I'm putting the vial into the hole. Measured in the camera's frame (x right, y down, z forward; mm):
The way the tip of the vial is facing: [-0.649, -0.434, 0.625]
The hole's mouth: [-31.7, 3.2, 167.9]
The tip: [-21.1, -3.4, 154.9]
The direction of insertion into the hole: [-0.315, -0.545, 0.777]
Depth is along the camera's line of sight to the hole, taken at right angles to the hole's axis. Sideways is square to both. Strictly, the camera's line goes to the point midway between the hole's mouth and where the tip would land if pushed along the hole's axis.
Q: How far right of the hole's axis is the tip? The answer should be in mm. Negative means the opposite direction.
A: 10
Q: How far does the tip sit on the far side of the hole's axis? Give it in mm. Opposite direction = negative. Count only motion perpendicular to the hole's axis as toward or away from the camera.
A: -11
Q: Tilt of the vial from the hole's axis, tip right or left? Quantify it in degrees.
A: 22° left
